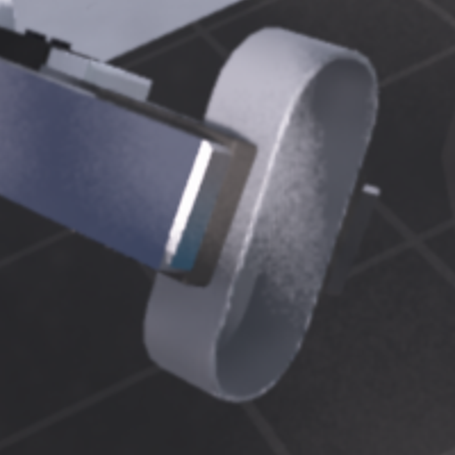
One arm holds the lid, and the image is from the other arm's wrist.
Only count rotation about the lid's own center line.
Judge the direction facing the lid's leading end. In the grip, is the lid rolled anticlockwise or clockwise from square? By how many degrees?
5 deg anticlockwise
